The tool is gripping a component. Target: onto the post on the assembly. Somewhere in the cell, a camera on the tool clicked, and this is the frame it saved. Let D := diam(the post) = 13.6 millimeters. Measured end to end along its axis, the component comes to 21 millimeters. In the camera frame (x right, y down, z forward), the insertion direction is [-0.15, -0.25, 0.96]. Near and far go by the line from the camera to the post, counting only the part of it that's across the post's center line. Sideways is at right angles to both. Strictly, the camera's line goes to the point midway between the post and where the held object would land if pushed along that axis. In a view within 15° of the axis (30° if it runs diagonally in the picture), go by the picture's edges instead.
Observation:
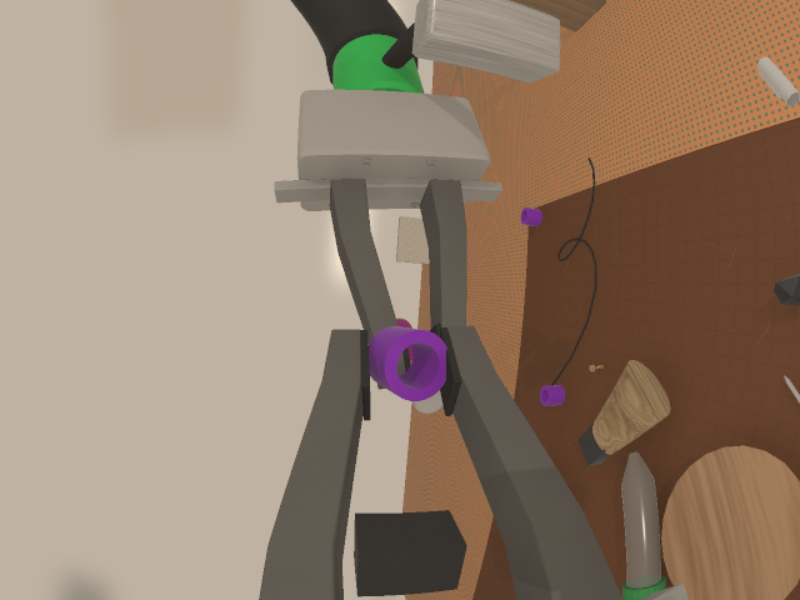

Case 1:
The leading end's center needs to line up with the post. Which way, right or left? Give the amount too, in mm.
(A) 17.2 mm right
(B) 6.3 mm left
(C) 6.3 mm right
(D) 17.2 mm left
C
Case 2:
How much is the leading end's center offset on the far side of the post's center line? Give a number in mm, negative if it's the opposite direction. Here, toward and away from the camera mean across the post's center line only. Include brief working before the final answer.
Leading end at [394, 357], post at [430, 401]
Gap along the axis ≈ 5.4 mm
Pushed straight on, it lands at [392, 351]
Its miss has a component of 59.7 px toward the camera
Scale that way ≈ 2.2 px/mm
Offset = 59.7 / 2.2 = 27.1 mm
So: -27.1
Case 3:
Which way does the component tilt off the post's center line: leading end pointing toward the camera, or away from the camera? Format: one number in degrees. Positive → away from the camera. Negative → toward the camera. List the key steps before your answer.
Leading end at [394, 357]
20 mm back along its center line: [418, 365]
If it were straight, that would be at [403, 382]
The difference has a component of 8.0 px toward the camera
At about 2.77 px/mm, that's 8.0 / 2.77 = 2.9 mm
Its rear end leans asin(2.9 / 20) = 8° that way, so its leading end points away from the camera
So: 8
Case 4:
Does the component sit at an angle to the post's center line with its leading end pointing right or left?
Left
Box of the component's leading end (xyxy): [365, 326, 422, 387]
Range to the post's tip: 15.1 cm
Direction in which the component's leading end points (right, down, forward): [-0.38, 0.01, 0.92]
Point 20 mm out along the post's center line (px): [442, 428]
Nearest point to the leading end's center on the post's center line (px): [432, 407]
